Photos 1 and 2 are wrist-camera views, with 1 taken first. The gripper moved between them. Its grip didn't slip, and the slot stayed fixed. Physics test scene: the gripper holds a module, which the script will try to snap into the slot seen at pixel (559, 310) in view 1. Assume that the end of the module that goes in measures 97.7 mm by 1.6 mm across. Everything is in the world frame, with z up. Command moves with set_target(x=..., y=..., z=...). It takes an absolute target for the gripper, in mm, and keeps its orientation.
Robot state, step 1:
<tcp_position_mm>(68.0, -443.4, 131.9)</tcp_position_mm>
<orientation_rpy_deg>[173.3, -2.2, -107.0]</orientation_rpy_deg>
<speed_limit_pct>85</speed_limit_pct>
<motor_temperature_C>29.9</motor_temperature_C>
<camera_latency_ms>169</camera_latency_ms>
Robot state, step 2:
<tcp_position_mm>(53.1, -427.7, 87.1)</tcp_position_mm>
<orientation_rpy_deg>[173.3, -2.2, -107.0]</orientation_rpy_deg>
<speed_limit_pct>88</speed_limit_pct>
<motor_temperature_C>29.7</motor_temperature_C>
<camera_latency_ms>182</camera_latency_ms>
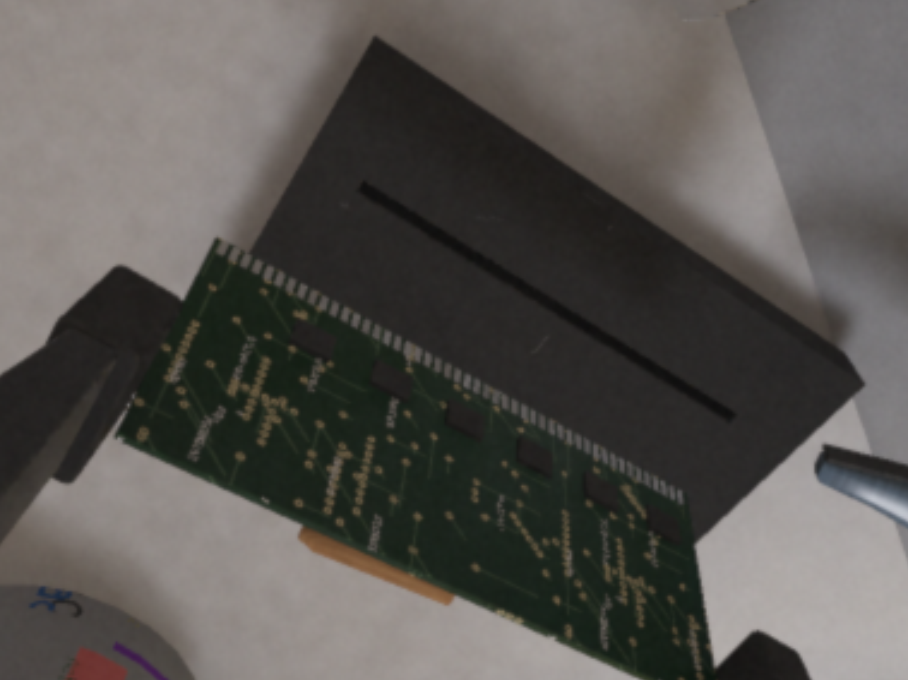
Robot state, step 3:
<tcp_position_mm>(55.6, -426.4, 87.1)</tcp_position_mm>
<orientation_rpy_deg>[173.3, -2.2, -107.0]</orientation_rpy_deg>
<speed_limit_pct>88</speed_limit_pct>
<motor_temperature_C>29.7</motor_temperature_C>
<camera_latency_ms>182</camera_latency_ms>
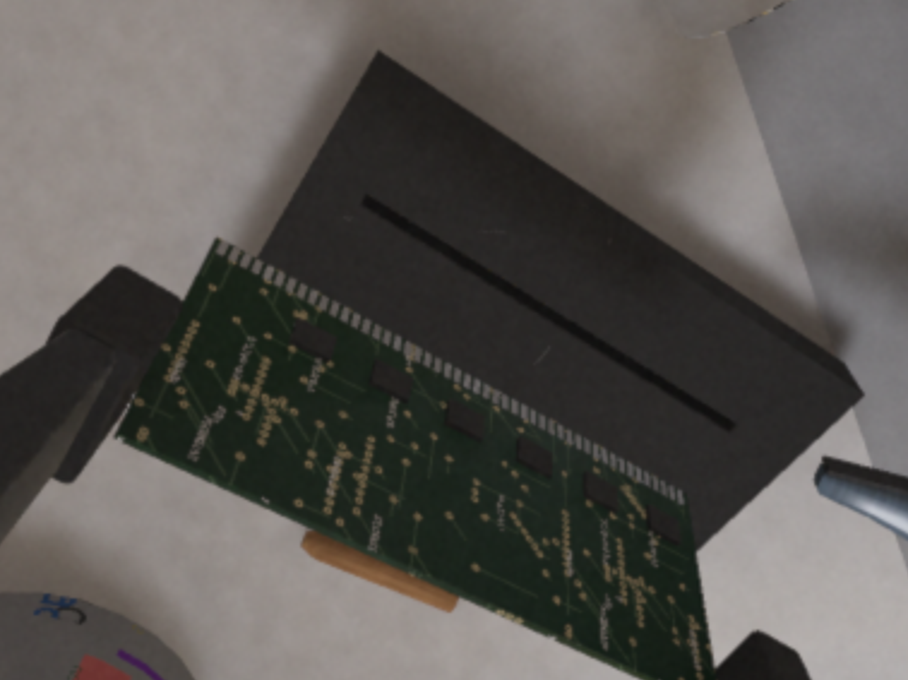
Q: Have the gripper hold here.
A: set_target(x=55.6, y=-426.4, z=87.1)

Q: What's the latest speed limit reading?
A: 88%

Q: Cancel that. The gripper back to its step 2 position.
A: set_target(x=53.1, y=-427.7, z=87.1)
